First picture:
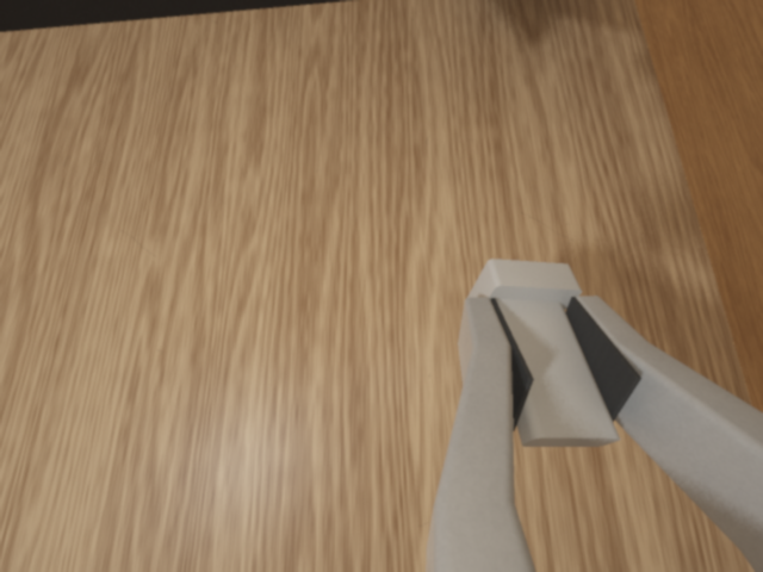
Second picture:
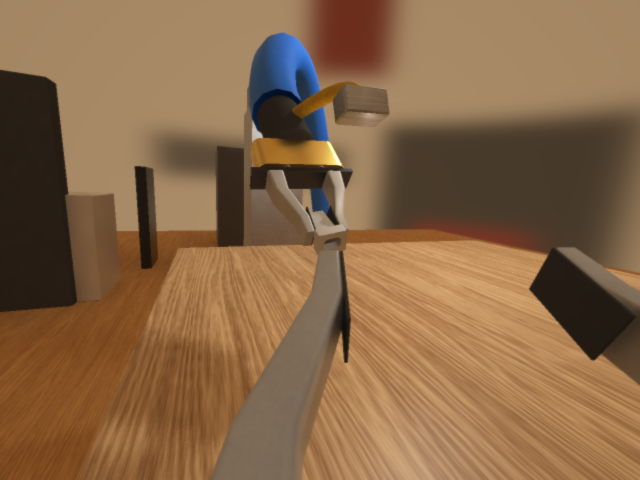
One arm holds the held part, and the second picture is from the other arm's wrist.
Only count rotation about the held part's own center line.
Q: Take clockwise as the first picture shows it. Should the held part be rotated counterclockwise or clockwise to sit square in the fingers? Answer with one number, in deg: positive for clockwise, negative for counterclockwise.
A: -8

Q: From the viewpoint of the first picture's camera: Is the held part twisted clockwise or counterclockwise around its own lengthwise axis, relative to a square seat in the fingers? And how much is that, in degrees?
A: clockwise, 8 degrees

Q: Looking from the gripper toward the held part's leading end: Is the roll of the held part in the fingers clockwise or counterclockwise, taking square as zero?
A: clockwise

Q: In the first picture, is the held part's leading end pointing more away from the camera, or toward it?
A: away

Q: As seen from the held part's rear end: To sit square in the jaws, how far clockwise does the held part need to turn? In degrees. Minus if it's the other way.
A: -8
